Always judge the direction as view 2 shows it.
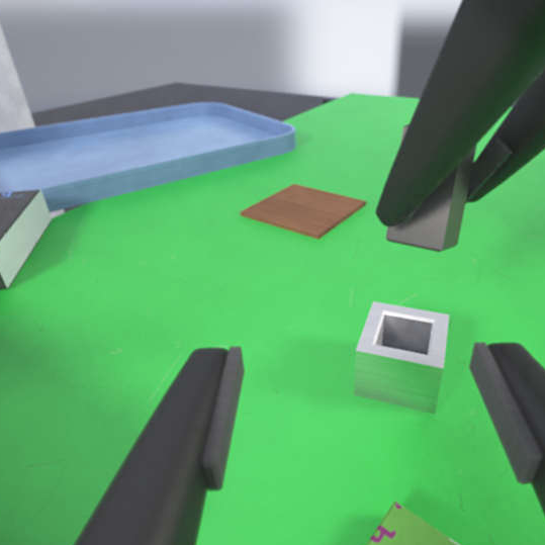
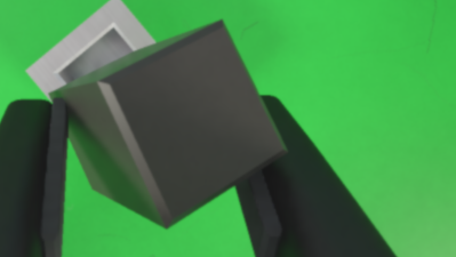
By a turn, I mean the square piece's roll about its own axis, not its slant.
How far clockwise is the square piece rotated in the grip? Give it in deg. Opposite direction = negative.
-25
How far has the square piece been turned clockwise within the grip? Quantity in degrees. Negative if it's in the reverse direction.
-25
